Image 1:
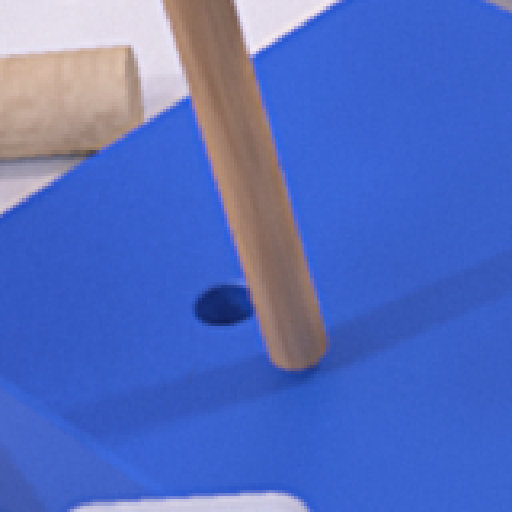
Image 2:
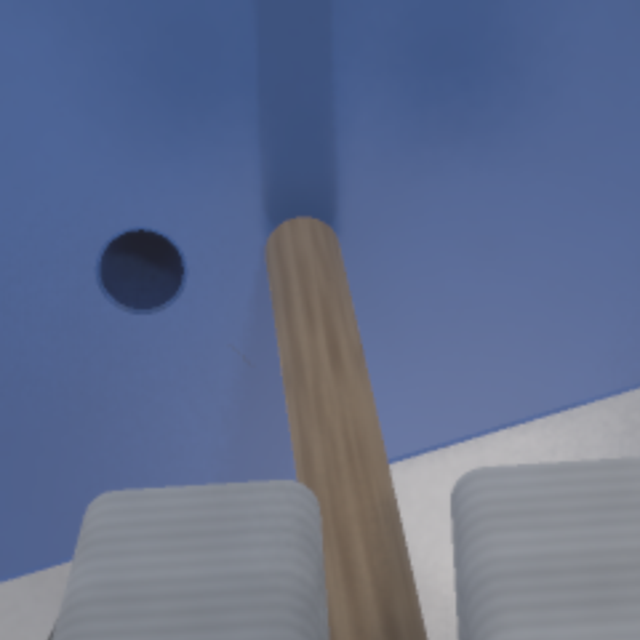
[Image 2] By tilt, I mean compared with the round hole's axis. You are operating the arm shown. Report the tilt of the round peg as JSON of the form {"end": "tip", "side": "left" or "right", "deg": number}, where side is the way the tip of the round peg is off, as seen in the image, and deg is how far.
{"end": "tip", "side": "left", "deg": 6}
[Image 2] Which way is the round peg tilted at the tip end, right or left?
Left
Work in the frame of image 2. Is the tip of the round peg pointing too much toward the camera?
Yes
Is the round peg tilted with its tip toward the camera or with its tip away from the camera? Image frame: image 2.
It's tilted 6° with its tip toward the camera.
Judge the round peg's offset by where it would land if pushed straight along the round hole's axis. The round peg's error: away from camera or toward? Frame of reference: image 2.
Toward the camera.
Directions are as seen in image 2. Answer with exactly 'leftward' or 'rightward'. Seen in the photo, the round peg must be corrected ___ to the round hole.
leftward
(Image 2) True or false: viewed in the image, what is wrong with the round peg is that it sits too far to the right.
True
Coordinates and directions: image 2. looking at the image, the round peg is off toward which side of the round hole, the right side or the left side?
the right side
